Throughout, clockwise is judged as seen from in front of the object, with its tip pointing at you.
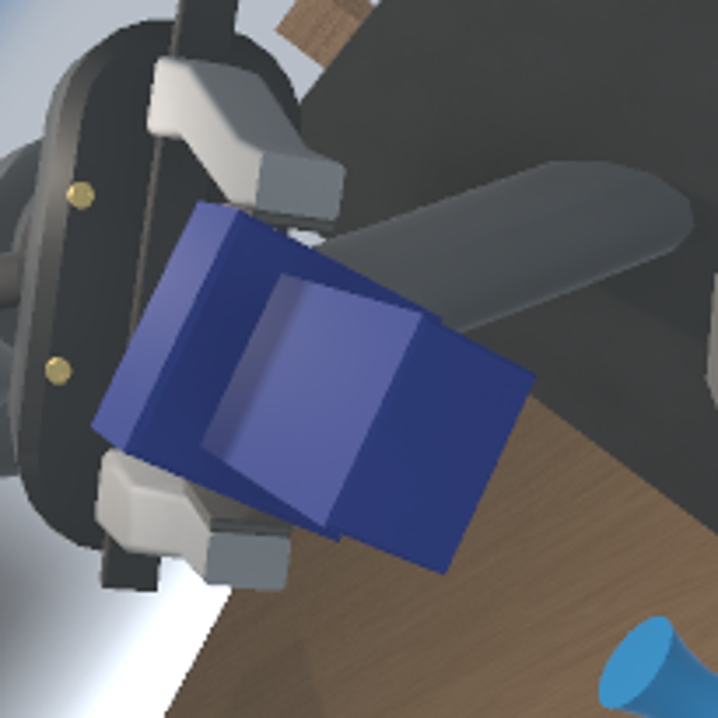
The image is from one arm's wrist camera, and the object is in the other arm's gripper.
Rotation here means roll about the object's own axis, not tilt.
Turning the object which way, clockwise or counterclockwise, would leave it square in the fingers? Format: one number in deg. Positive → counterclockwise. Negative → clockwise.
19
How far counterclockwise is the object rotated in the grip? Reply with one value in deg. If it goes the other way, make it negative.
-19
